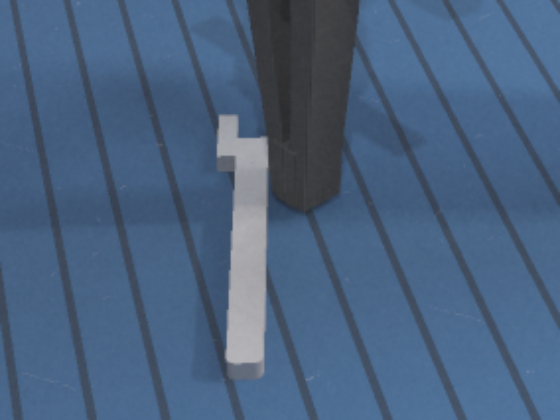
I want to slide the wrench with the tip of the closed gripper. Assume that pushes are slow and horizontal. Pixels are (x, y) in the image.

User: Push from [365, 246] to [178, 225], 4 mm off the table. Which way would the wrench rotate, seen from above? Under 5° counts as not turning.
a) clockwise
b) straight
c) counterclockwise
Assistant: a
